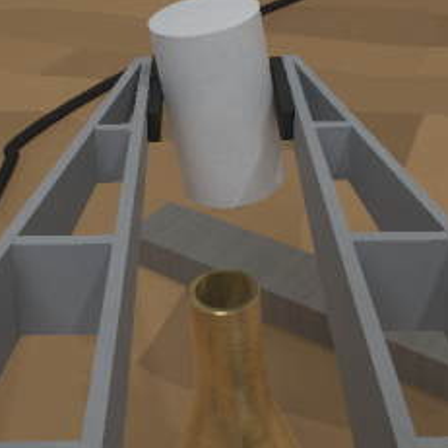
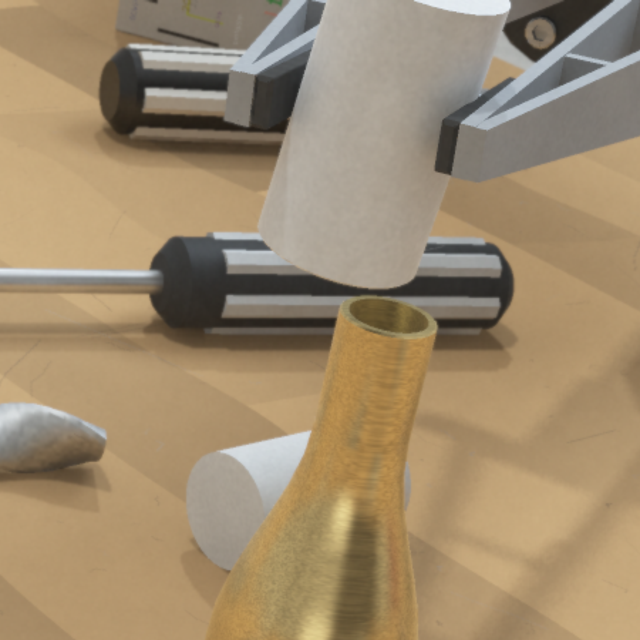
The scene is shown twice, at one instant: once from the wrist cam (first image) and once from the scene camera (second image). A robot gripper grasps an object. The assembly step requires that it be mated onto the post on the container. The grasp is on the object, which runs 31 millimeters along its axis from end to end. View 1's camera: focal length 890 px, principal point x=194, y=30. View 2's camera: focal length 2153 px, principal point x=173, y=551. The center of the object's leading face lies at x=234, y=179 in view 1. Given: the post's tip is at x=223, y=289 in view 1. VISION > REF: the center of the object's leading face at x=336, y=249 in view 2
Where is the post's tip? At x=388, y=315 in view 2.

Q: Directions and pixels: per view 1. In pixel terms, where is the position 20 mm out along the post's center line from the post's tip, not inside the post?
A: x=215, y=181

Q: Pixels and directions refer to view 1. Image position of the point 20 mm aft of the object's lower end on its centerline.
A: x=215, y=75

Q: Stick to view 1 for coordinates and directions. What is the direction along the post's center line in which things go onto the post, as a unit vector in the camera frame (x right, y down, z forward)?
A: [0.08, 0.93, 0.35]

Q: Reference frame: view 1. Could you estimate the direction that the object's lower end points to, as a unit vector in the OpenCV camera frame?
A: [0.18, 0.92, 0.35]

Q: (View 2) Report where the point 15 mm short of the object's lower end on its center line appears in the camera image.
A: x=378, y=123

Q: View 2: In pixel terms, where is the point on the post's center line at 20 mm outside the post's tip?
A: x=426, y=153

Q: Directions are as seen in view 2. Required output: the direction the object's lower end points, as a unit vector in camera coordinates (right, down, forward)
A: [-0.26, 0.82, 0.51]

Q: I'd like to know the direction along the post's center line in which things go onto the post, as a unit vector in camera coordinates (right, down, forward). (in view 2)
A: [-0.17, 0.86, 0.48]

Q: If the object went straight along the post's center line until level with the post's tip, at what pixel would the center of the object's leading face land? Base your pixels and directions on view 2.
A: x=315, y=344

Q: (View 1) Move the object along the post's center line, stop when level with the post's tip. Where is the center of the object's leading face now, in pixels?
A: x=238, y=236

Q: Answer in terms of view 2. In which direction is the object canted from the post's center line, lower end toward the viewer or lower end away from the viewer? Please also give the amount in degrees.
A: 1° away

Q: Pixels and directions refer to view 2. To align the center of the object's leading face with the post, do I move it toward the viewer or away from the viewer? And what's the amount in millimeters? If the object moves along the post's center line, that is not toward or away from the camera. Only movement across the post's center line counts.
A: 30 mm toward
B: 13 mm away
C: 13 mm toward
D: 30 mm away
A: B

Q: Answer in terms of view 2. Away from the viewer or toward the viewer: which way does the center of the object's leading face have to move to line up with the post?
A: Away

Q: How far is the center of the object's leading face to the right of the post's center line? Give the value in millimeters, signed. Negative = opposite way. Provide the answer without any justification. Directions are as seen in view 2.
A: -7

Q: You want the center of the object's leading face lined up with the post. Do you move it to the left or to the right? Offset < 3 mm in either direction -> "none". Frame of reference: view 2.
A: Right

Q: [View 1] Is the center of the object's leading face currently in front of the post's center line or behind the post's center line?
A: Behind

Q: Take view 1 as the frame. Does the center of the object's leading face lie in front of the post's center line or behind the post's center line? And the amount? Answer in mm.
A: 15 mm behind
